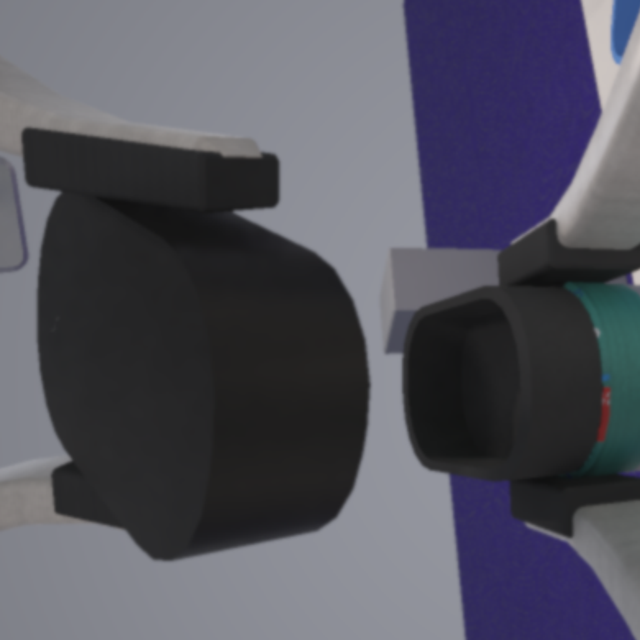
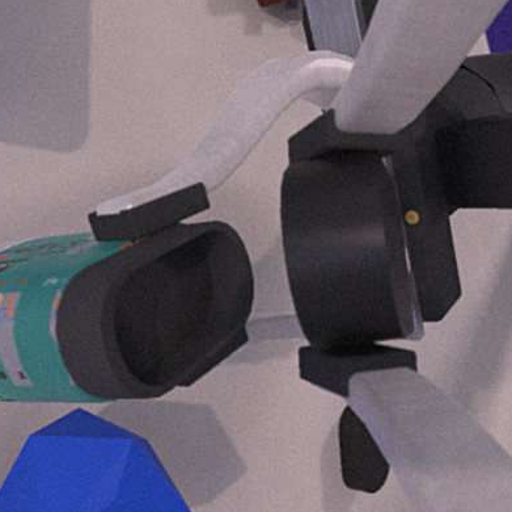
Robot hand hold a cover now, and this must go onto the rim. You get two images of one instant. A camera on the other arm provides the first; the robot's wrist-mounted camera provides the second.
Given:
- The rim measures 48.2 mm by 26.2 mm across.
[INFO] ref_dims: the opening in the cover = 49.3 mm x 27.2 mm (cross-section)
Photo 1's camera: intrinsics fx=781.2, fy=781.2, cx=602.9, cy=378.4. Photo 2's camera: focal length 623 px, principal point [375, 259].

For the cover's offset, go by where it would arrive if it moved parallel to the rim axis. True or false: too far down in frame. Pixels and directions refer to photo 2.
False
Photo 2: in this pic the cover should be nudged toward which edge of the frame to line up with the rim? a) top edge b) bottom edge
b
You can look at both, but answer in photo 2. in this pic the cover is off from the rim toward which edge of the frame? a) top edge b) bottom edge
a
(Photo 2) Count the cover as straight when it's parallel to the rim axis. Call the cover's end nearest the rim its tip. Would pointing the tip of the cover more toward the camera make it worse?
Yes
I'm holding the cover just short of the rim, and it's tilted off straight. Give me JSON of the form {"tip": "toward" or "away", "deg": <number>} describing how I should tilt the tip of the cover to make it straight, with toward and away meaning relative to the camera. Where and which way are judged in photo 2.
{"tip": "away", "deg": 15.6}
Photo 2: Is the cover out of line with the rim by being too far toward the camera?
No
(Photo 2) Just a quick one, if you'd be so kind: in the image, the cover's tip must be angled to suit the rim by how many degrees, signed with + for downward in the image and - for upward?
-4.2°
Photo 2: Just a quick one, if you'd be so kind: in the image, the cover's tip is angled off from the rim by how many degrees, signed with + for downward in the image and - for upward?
+4.2°
